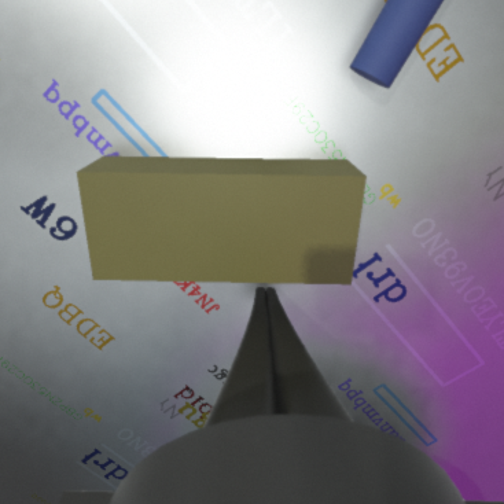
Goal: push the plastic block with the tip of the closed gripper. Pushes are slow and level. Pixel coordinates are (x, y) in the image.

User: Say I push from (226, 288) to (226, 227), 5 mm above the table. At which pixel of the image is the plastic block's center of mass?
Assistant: (223, 218)

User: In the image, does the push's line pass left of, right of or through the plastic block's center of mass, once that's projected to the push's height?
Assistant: Through it

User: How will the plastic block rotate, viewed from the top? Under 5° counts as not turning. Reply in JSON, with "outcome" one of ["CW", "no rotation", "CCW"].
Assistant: {"outcome": "no rotation"}
